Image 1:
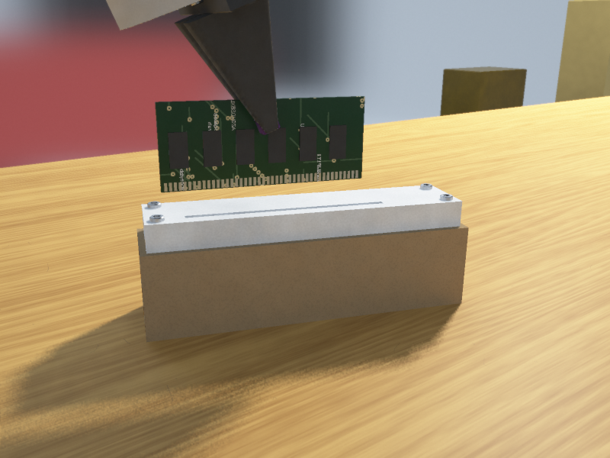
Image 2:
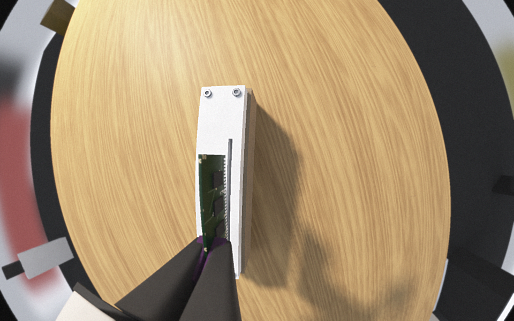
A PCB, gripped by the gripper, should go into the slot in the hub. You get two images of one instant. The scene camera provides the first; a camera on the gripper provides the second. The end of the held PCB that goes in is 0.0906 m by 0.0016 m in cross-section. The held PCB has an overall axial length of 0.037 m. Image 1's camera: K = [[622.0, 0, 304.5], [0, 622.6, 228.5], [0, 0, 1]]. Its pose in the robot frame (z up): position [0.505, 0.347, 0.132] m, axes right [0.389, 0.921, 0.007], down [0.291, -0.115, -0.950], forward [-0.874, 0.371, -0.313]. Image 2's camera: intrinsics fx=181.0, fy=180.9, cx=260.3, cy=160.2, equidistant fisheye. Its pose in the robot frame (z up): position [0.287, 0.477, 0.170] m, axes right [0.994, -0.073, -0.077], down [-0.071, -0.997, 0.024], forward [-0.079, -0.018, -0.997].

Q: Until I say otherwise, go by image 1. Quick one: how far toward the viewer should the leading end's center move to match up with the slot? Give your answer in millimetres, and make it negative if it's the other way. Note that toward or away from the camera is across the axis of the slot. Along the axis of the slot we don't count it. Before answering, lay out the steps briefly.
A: Image 1: leading end at x=266, y=184, slot at x=287, y=209
Image 2: leading end at x=226, y=226, slot at x=228, y=205
Let g be the gap along the axis, d the offset away from image 1's camera, and s the offset to the right in image 1
s ≈ -9.6 mm
In image 1 it looks 10.7 mm out along the axis: 0.96 g + 0.28 d + 0.01 s = 10.7
In image 2 it looks 8.2 mm across the axis (right is positive): -0.89 d - 0.45 s = 8.2
Solving: g = 12.5 mm, d = -4.4 mm
Answer: -4.4

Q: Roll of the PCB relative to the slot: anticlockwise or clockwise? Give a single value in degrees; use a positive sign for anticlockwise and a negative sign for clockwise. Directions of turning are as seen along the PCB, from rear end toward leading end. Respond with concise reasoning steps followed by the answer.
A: Across its leading end, its midline runs from x=166, y=192 to x=356, y=178
Matched to the slot, that would run from x=165, y=190 to x=358, y=179
So it's rolled about 3° anticlockwise
Answer: 3

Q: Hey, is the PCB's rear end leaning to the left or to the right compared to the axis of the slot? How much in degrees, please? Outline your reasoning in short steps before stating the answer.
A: Leading end at x=266, y=184
20 mm back along its center line: x=265, y=139
If it were straight, that would be at x=265, y=139
The difference has a component of 0.1 px to the right
At about 2.34 px/mm, that's 0.1 / 2.34 = 0.0 mm
Its rear end leans asin(0.0 / 20) = 0° that way
Answer: 0 deg
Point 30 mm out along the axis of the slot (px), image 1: x=287, y=143
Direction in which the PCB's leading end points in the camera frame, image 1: [-0.01, 0.95, 0.31]
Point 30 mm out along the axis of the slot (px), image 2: x=214, y=220
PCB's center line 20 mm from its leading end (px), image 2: x=216, y=239
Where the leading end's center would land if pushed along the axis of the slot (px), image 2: x=230, y=219
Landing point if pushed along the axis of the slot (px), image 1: x=266, y=212

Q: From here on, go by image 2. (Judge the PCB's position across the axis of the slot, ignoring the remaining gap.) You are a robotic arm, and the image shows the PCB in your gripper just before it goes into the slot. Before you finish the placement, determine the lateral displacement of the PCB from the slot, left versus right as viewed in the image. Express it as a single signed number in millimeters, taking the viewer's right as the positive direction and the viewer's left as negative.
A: +1.5 mm

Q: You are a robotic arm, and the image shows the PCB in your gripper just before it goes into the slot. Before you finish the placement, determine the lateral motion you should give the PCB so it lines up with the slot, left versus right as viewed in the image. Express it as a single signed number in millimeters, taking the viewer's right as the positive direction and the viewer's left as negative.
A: -1.5 mm
